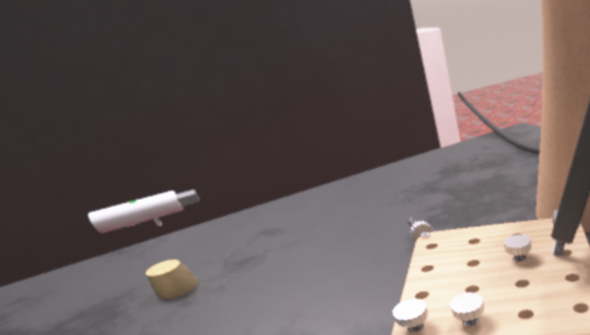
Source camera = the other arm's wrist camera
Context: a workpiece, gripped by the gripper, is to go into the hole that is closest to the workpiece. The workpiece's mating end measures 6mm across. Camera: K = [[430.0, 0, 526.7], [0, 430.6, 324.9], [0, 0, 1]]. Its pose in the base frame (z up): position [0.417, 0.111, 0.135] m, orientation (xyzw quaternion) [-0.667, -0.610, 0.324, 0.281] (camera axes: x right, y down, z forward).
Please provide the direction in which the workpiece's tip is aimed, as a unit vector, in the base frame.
[-0.11, -0.25, -0.96]
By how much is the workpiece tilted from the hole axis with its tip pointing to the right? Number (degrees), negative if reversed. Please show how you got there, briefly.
Tip at (557, 254)
10 mm back along its center line: (561, 238)
If it were straight, that would be at (556, 237)
The difference has a component of 5.1 px to the right
At about 1.93 px/mm, that's 5.1 / 1.93 = 2.6 mm
Its upper end leans asin(2.6 / 10) = 15° that way, so its tip points to the left
Answer: -15
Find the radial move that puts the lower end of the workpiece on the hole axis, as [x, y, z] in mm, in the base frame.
[-2.0, 4.6, 0.0]
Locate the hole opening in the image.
(565, 252)
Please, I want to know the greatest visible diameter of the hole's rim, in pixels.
14
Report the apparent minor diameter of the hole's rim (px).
7
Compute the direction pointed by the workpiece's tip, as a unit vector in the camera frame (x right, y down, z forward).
[-0.17, 0.70, 0.70]
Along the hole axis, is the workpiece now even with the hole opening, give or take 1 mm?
Yes
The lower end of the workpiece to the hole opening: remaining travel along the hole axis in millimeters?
0.8 mm
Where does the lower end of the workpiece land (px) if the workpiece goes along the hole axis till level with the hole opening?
(557, 255)
